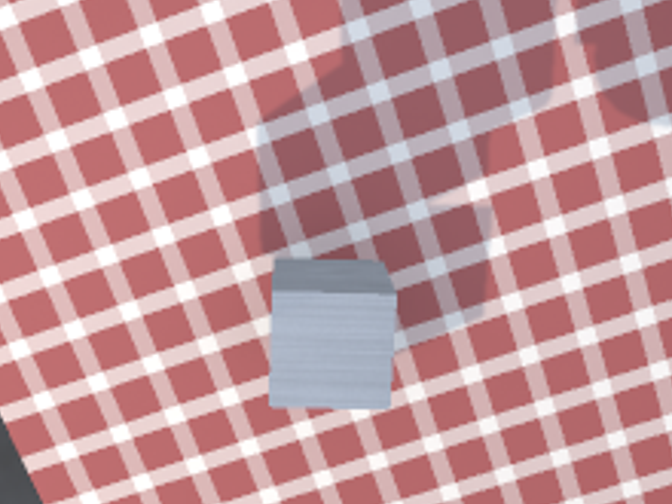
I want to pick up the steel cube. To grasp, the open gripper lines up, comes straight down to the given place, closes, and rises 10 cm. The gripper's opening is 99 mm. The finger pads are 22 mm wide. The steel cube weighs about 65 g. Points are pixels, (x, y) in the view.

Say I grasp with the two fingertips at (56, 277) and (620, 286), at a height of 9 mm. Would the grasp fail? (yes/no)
no
